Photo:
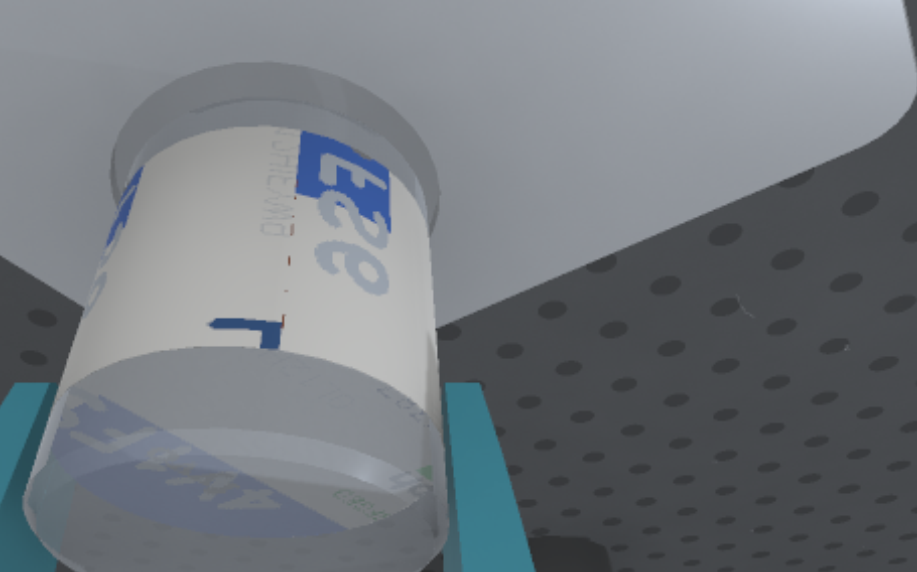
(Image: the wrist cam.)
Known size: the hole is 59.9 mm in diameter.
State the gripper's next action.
Move the grasped can 2.5 mm towards the camera. Then guide it straight in.

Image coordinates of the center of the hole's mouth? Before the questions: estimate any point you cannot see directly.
(277, 204)

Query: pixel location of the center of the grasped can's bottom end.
(279, 215)

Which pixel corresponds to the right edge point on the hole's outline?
(434, 225)

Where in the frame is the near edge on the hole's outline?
(294, 64)

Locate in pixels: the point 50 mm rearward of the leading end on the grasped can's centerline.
(250, 457)

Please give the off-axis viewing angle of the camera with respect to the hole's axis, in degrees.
43°

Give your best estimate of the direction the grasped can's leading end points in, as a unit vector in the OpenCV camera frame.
[0.00, -0.75, 0.66]

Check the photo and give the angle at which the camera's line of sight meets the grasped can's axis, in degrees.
44°

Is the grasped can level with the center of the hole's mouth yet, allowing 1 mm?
Yes

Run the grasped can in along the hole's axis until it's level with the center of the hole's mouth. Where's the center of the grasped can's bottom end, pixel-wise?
(279, 214)

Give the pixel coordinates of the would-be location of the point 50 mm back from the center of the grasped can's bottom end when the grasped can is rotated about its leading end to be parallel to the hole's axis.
(250, 457)
